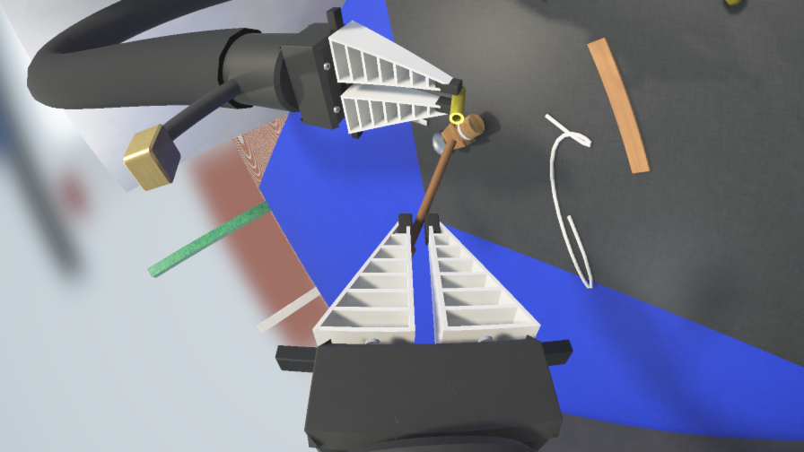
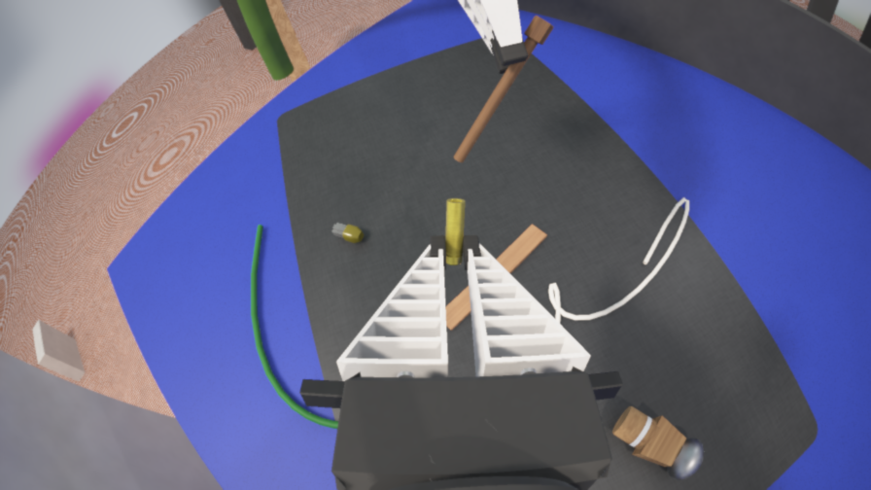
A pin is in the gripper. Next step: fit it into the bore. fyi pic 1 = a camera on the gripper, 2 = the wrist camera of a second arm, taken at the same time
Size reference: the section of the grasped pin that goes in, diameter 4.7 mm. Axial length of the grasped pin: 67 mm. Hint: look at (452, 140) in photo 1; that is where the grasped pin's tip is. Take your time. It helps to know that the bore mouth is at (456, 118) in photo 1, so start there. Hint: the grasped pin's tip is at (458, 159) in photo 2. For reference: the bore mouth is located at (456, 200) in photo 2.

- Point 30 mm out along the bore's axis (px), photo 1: (452, 155)
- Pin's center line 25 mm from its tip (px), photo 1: (434, 183)
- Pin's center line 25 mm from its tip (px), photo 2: (488, 110)
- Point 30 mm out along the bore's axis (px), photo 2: (458, 131)
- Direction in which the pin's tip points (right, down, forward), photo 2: [-0.45, 0.69, 0.57]
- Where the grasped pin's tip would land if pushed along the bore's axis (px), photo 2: (456, 201)
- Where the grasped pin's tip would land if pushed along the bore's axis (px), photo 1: (454, 118)
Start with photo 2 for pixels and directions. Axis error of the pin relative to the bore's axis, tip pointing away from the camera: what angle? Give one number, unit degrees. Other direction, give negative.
16
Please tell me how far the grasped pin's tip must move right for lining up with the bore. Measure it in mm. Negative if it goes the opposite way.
0
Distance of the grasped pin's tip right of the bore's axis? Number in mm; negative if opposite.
0
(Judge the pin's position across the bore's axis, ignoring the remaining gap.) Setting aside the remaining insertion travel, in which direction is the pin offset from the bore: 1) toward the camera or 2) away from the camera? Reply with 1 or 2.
1
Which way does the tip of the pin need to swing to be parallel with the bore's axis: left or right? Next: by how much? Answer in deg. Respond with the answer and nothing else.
27° right
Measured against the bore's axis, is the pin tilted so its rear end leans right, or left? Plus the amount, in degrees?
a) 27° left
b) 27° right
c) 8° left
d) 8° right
b
